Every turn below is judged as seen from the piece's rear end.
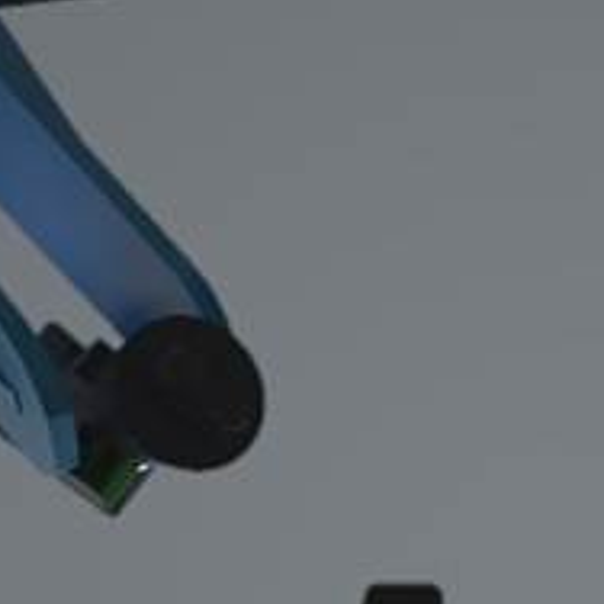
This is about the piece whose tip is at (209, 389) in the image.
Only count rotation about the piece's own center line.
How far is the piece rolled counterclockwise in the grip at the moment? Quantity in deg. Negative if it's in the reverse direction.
-32
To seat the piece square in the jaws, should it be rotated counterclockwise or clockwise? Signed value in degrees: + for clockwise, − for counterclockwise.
-32
